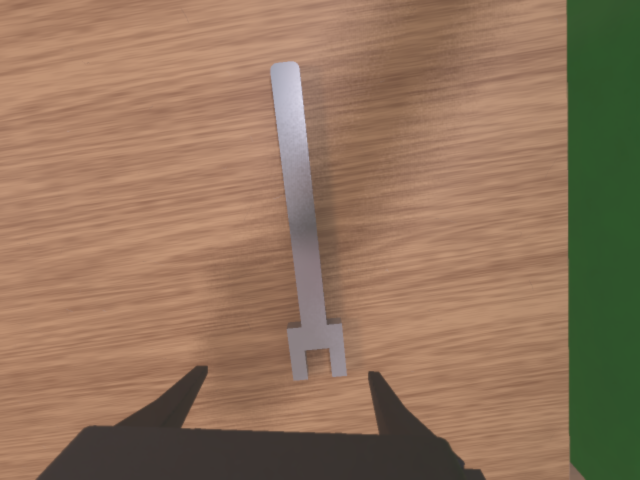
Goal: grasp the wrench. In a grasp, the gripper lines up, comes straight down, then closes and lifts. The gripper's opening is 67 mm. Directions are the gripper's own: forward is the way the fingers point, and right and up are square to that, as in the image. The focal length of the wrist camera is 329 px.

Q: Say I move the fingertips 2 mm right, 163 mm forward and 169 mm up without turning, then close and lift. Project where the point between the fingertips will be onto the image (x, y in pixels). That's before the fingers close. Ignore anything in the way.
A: (313, 65)

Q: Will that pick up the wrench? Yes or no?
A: No

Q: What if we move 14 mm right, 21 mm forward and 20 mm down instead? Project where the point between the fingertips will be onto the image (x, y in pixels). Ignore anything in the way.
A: (319, 385)

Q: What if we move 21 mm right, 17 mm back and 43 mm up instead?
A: (348, 289)

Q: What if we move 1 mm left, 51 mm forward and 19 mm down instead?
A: (293, 349)

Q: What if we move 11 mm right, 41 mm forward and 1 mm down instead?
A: (315, 329)

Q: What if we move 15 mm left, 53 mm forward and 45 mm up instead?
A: (271, 240)

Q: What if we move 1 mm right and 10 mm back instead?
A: (289, 386)

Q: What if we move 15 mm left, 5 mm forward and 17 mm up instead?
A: (255, 326)
